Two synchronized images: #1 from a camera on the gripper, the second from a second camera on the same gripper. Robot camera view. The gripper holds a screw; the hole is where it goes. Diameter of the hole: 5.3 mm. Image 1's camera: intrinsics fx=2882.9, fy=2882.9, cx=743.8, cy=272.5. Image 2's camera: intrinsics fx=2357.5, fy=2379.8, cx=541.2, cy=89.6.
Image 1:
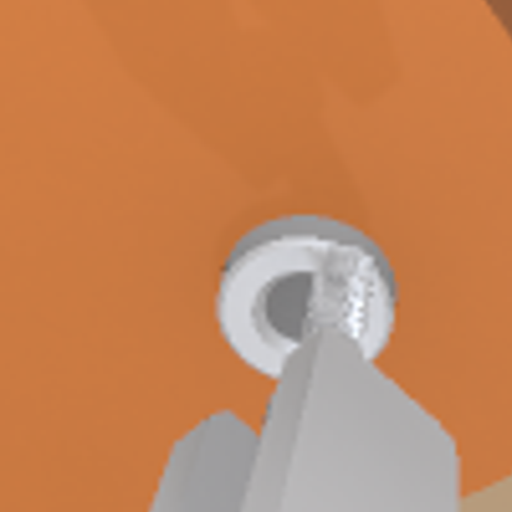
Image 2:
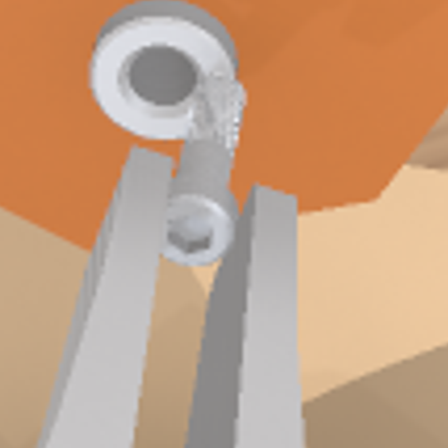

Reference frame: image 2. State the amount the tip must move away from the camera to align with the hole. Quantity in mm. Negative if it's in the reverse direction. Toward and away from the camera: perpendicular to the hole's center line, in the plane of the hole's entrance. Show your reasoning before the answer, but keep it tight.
Image 2: tip at (220, 94), hole at (161, 82)
Image 1: tip at (347, 269), hole at (304, 315)
Let g be the gap along the axis, d the offset away from image 2's camera, and s the offset to the right in image 2
s ≈ 4.7 mm
In image 2 it looks 0.1 mm out along the axis: 0.54 g + 0.84 d - 0.02 s = 0.1
In image 1 it looks 2.2 mm across the axis (right is positive): 0.89 d + 0.45 s = 2.2
Solving: g = 0.2 mm, d = 0.1 mm
=> -0.1
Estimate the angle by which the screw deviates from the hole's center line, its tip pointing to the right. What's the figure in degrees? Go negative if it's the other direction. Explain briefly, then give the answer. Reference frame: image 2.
Tip at (220, 94)
10 mm back along its center line: (205, 164)
If it were straight, that would be at (210, 166)
The difference has a component of 4.8 px to the left
At about 13.5 px/mm, that's 4.8 / 13.5 = 0.4 mm
Its tail end leans asin(0.4 / 10) = 2° that way, so its tip points to the right
=> +2
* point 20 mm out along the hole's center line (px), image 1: (273, 500)
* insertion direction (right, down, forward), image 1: [-0.04, -0.53, 0.85]
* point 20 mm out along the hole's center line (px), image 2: (133, 232)
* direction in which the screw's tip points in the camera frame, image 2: [0.00, -0.52, 0.85]
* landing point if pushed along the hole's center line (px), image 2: (221, 92)
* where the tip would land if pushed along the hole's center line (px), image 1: (347, 268)
